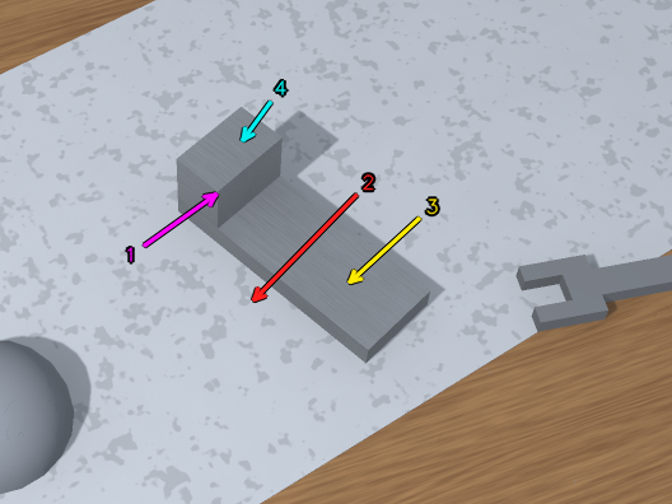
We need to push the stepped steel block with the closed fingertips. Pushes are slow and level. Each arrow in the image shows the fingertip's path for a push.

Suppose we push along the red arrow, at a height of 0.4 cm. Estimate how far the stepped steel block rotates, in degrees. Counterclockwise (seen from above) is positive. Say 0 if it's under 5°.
-54
